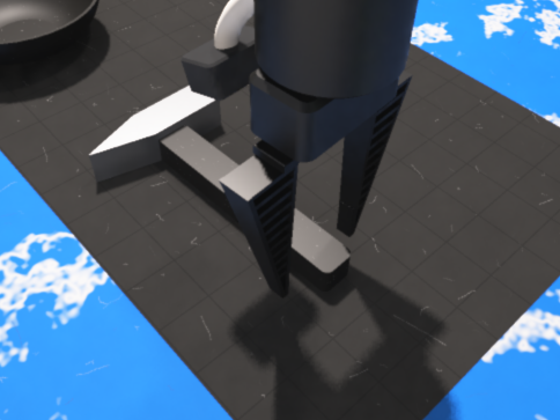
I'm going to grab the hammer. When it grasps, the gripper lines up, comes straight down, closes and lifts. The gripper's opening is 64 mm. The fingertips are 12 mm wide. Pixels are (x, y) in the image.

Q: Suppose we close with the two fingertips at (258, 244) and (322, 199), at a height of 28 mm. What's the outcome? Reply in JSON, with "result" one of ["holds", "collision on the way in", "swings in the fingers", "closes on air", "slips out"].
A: {"result": "closes on air"}
